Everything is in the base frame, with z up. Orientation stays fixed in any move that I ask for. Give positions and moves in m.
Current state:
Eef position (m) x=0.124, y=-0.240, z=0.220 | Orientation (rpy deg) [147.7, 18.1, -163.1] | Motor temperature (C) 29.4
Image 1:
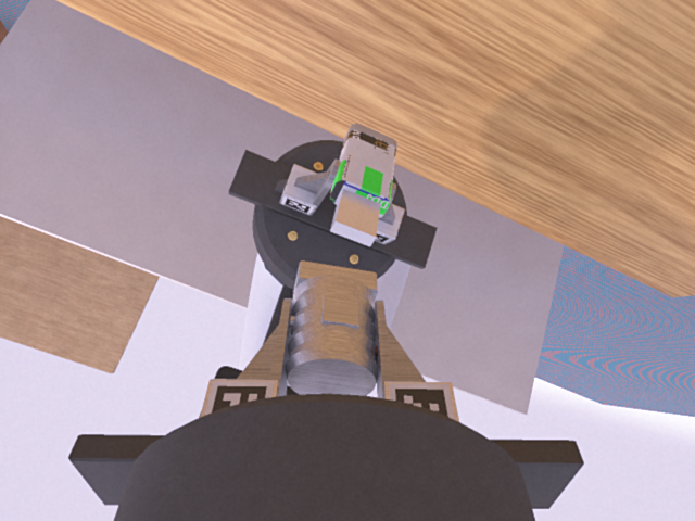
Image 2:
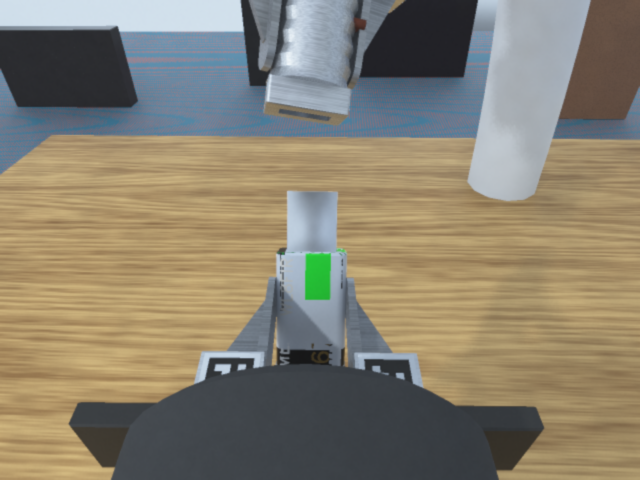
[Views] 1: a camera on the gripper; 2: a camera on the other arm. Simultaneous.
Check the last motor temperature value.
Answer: 29.4 C
